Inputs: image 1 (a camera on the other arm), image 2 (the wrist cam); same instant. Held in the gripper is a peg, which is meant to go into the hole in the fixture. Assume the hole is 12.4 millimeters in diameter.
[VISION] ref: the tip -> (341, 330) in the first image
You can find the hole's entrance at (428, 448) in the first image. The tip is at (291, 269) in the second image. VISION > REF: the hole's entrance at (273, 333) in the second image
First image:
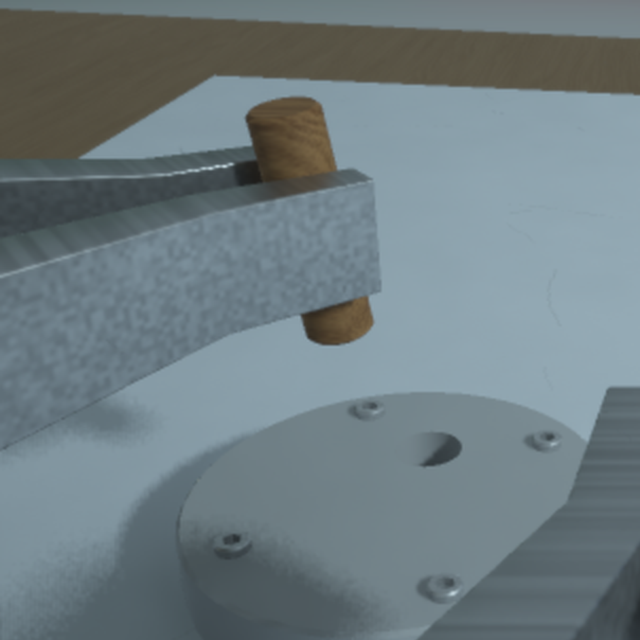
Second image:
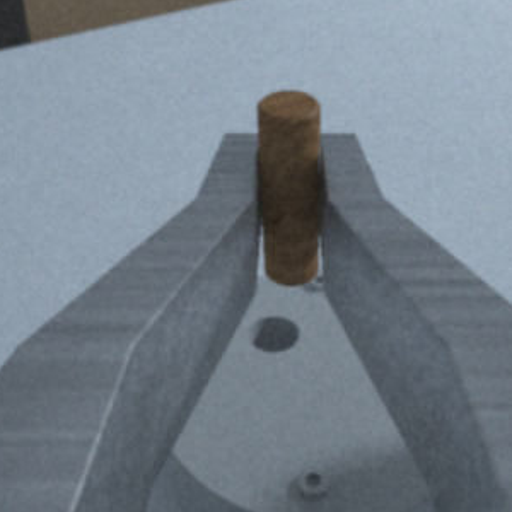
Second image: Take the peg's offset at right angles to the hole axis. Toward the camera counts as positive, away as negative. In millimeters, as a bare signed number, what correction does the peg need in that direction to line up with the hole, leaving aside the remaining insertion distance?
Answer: -16.4

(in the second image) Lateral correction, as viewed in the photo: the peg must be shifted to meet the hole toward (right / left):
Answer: Left

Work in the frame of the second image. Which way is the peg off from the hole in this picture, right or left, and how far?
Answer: Right, 3.9 mm

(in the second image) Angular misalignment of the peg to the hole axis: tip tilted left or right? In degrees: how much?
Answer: Right, 1°

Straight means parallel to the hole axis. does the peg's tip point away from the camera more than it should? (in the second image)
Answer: yes

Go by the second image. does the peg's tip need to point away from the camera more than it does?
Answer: no
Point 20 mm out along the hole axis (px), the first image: (421, 353)
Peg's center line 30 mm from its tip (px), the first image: (295, 156)
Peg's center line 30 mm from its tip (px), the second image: (289, 141)
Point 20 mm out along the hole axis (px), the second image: (273, 265)
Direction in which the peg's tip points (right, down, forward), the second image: [0.01, 0.86, 0.50]
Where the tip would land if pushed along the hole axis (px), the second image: (291, 386)
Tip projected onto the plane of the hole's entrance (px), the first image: (357, 488)
